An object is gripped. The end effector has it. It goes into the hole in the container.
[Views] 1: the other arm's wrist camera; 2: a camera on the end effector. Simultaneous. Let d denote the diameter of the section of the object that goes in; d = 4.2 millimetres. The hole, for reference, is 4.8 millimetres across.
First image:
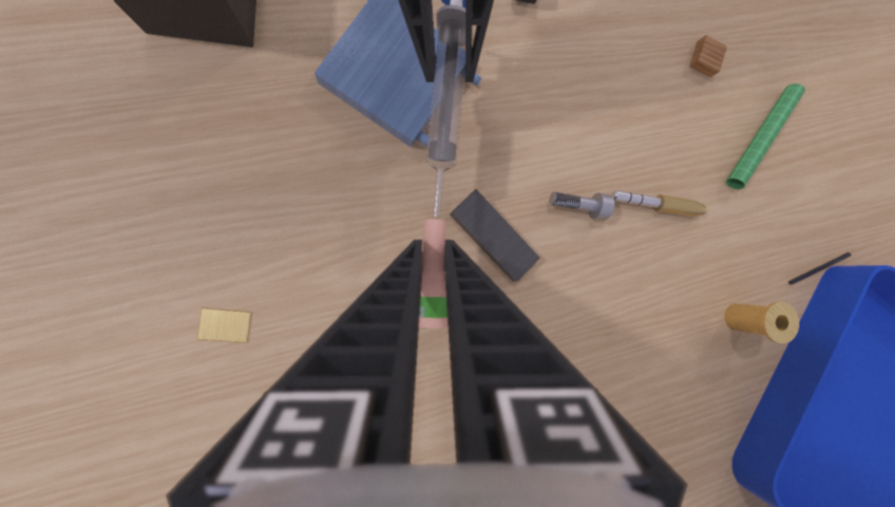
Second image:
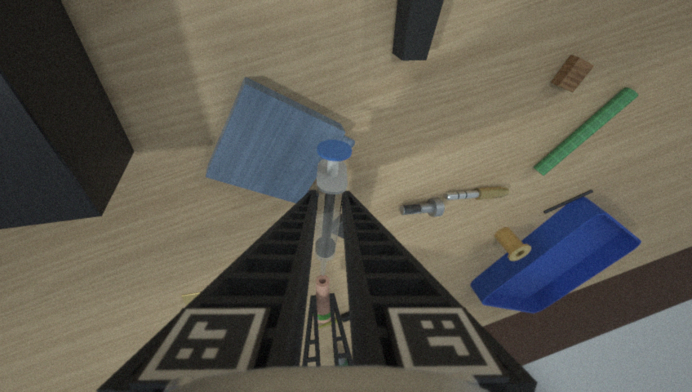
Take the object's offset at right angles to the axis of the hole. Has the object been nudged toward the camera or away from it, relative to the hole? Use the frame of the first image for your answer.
Away from it
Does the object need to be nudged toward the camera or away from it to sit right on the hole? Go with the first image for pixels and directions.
Toward it
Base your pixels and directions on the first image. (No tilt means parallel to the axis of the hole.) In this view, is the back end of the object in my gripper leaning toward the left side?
No
